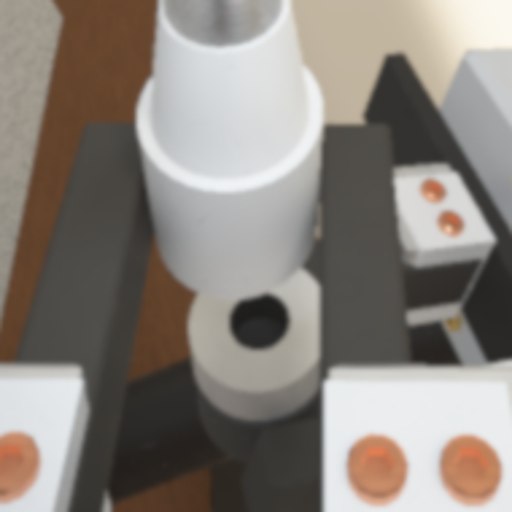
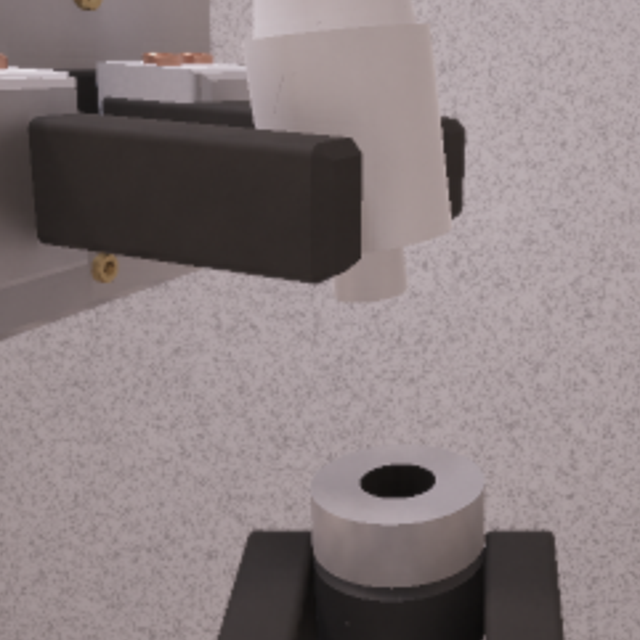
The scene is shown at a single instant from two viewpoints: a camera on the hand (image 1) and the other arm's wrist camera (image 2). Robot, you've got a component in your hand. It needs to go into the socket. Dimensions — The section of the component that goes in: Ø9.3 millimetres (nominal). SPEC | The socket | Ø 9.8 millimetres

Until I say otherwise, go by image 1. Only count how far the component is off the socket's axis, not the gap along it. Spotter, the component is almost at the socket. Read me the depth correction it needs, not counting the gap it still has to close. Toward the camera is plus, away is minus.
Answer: -3.6 mm
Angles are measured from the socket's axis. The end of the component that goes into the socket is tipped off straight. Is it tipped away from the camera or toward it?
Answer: away
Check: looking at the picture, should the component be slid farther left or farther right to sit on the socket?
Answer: Farther right
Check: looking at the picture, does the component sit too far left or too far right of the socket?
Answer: Too far left
